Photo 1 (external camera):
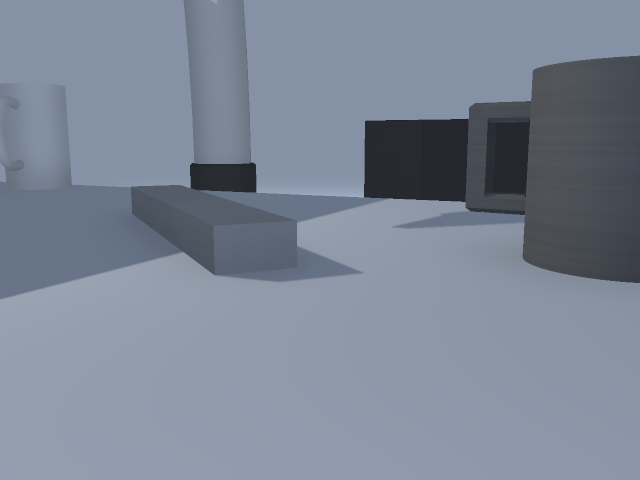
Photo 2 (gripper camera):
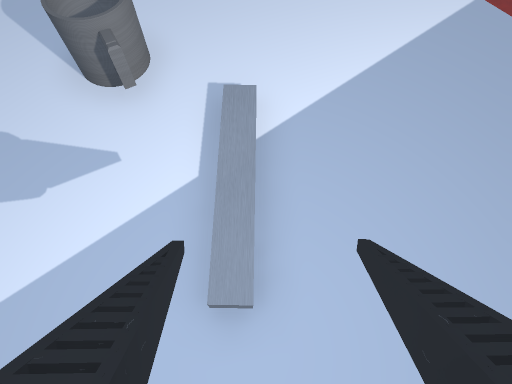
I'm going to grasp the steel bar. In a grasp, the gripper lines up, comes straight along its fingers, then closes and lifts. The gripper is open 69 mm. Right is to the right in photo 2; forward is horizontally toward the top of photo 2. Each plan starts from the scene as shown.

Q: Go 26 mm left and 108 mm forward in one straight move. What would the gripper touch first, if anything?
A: Nothing

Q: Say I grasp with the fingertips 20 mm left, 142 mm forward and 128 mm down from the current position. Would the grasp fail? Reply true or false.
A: true

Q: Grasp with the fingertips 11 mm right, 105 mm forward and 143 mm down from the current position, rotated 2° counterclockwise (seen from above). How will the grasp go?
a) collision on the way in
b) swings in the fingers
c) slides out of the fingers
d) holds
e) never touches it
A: a

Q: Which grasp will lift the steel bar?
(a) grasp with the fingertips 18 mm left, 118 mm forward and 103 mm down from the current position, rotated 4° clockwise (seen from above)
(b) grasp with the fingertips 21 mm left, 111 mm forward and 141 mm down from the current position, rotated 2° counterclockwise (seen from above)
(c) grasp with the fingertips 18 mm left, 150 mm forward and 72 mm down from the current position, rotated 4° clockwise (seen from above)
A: (b)

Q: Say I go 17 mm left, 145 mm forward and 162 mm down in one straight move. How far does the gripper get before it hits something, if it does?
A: About 199 mm

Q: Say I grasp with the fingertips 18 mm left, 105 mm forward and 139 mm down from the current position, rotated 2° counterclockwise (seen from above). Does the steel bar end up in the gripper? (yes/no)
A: yes

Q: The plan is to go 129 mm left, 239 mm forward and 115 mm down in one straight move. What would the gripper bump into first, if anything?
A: The mug

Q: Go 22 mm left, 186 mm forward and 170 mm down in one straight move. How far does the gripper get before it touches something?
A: About 220 mm
